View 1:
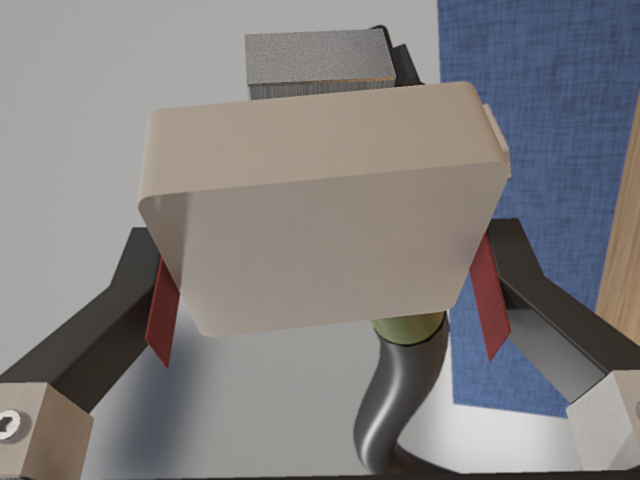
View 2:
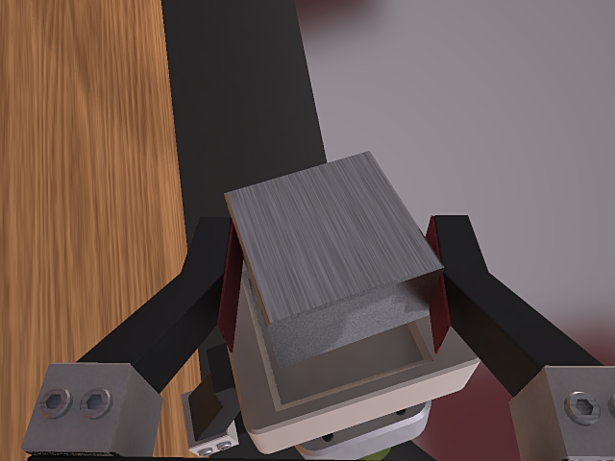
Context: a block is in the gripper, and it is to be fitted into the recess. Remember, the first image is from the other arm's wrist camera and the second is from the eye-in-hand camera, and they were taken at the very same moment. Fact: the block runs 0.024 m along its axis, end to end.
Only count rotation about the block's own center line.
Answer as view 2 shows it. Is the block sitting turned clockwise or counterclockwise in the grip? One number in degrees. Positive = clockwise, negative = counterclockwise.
-20.7

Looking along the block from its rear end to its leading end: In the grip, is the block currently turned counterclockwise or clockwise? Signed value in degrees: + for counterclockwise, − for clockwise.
+20.7

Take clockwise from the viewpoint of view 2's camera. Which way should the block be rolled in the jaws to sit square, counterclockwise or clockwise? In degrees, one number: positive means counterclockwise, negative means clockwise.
-20.7

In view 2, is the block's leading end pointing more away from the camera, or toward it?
Away
